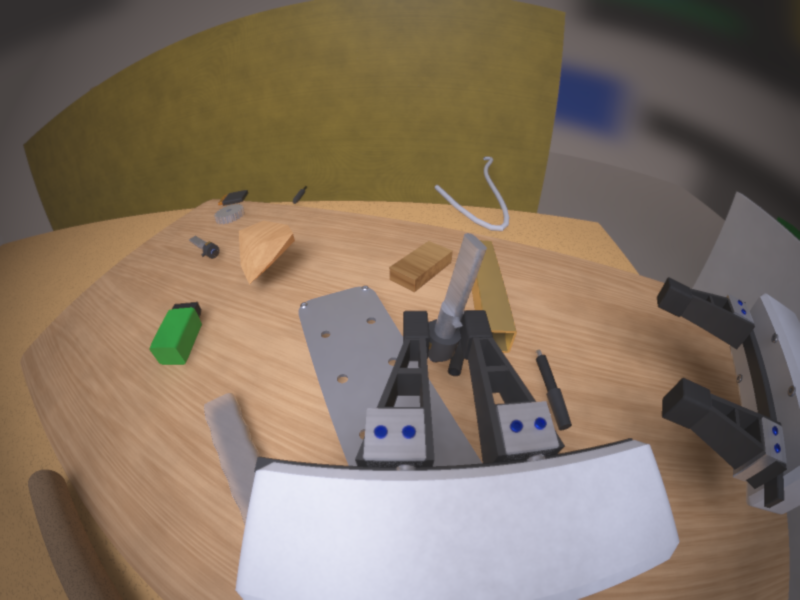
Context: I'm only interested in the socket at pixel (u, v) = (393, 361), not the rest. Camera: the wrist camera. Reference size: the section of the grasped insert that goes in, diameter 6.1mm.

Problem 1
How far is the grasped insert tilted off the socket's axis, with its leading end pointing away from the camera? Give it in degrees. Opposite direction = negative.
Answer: 1
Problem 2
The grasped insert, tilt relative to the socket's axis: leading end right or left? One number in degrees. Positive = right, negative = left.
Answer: -8
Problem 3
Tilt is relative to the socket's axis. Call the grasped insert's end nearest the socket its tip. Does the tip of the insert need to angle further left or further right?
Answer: Further right
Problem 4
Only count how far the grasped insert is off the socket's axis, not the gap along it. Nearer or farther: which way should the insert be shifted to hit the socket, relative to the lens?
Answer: Farther
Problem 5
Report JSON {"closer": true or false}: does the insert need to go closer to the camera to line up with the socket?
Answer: {"closer": false}
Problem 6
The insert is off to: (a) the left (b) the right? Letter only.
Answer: b
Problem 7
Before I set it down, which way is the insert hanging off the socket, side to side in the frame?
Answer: Right
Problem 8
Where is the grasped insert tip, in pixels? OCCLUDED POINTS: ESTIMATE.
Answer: (434, 357)
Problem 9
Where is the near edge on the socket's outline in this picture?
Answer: (393, 365)
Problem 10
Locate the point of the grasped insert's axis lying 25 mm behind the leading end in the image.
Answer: (448, 321)
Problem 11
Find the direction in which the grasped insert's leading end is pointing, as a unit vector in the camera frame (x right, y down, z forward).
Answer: [-0.14, 0.73, 0.67]
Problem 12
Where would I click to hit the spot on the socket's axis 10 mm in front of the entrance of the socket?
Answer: (393, 350)
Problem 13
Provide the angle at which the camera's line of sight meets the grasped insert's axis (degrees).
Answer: 40
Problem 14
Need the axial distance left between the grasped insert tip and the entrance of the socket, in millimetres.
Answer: 27.0
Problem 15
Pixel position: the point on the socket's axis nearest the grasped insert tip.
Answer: (392, 328)
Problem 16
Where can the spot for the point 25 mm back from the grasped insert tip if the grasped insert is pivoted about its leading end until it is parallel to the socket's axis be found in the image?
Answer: (439, 319)
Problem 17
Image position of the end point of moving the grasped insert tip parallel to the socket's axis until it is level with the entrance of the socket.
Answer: (430, 389)
